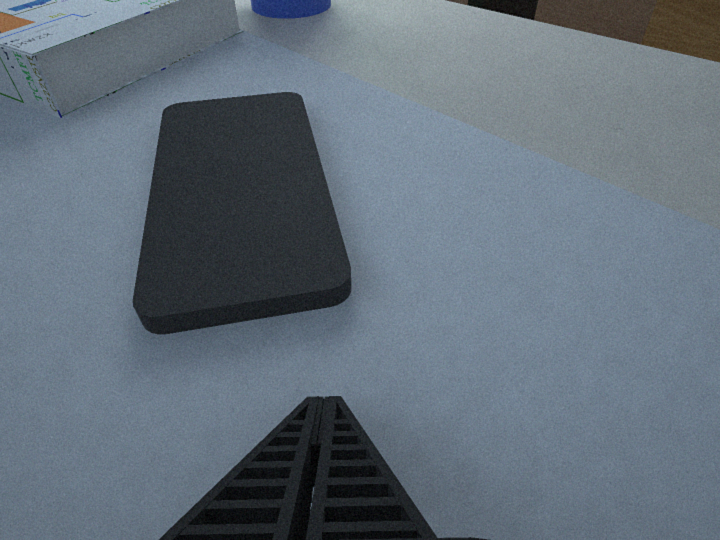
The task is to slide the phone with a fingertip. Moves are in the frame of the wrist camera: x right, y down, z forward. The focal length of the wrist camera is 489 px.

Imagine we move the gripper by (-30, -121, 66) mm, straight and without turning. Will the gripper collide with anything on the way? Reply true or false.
false

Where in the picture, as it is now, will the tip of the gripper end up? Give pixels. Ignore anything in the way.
(262, 74)

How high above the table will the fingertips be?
45 mm
